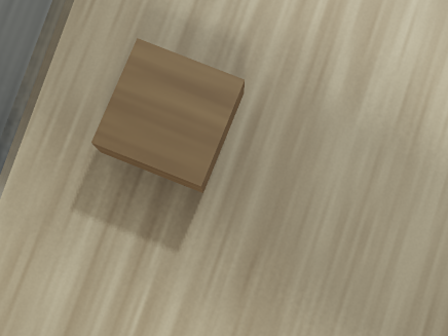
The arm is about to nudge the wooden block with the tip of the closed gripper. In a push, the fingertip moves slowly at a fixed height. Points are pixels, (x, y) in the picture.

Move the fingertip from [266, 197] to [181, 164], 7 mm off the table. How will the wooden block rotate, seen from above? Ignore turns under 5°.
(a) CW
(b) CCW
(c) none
a

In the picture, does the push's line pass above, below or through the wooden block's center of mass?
Below it

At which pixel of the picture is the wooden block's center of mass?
[170, 116]

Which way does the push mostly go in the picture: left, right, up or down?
left
